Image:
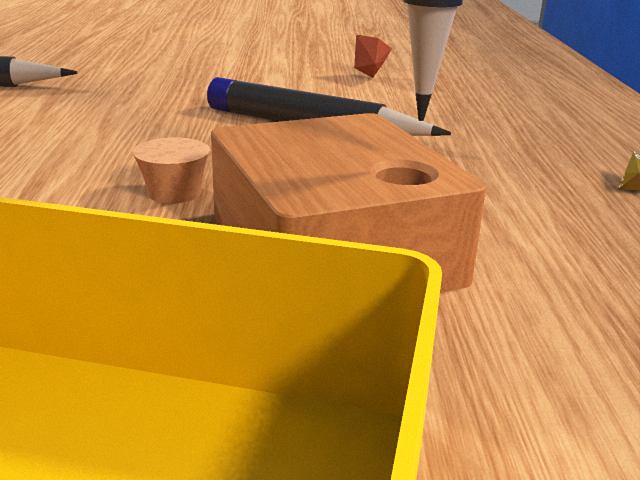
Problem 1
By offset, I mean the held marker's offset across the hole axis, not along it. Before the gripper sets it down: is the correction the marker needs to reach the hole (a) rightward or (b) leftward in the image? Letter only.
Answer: b

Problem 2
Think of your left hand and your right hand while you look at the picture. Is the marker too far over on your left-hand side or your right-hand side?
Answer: It's too far over on the right-hand side.

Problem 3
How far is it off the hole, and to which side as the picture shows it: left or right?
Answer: 3.7 mm to the right

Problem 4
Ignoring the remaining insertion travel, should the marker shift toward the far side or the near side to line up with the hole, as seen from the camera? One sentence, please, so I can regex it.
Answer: It should shift toward the near side.

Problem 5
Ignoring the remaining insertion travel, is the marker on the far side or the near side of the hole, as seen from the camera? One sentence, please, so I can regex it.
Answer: It is on the far side.
